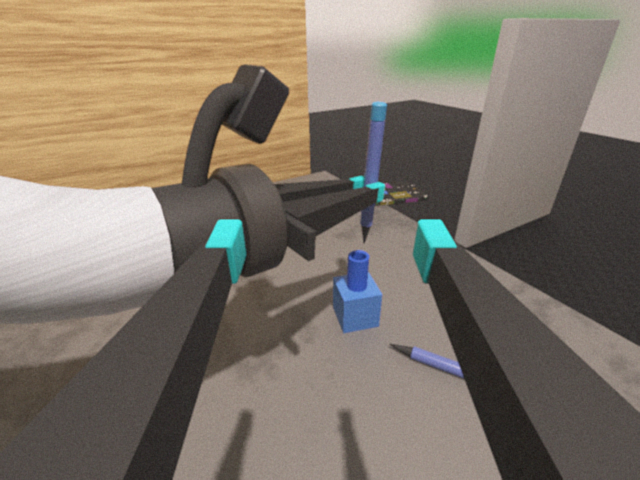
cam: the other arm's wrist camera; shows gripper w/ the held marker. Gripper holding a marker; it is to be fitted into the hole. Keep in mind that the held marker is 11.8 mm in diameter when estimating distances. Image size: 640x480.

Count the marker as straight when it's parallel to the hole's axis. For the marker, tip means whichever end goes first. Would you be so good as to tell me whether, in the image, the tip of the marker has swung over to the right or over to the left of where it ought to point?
It has swung 2° over to the left.

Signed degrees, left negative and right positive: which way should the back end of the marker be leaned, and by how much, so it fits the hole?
-2°

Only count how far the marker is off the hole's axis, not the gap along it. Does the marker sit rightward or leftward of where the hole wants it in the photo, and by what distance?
Rightward, 4.6 mm

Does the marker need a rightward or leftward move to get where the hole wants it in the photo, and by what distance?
Leftward, 4.6 mm

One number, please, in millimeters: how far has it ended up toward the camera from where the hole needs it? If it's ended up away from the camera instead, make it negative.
-7.1 mm

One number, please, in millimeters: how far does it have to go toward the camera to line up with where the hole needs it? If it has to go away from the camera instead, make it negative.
+7.1 mm

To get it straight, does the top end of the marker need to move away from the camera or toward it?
Away

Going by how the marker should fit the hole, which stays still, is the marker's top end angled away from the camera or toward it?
The top end is angled 2 degrees toward the camera.

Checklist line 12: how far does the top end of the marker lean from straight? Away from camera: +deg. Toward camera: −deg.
-2°
